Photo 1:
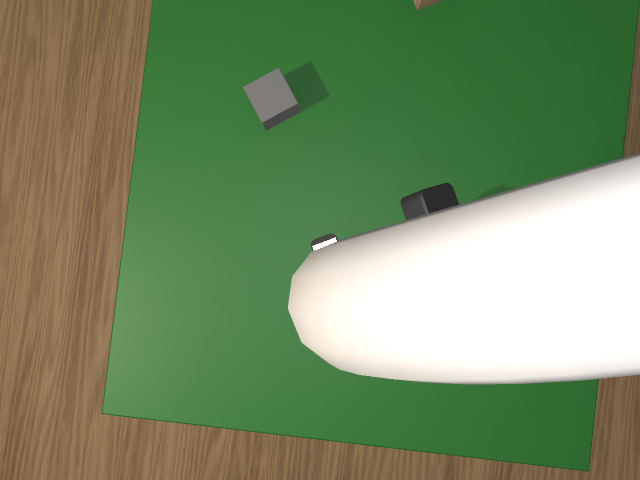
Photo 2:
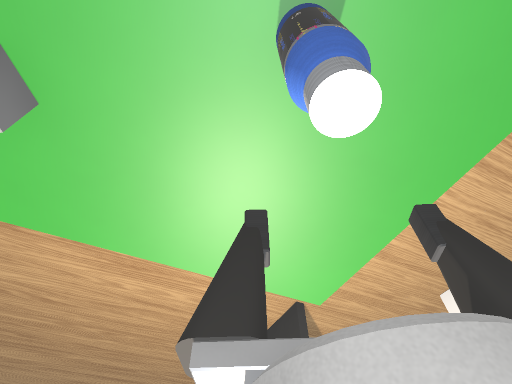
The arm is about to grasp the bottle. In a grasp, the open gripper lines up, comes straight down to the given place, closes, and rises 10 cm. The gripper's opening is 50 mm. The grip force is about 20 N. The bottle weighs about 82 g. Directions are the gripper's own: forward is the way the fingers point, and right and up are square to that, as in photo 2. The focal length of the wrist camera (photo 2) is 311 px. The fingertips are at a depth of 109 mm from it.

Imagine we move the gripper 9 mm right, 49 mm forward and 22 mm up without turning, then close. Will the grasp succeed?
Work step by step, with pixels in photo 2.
Open fingertips: (281, 99) and (398, 95)
Their height above the table: 96 mm
Way in: clear.
The fingers overlap it by 14 mm from their tips.
Width at the pads: 27 mm
Once gripped, the pads press on it head-on.
Weight: about 82 g
Center of mass: (318, 59), 2 mm horizontally from the middle of where it's gripped
The pads can hold that.
Answer: Yes.
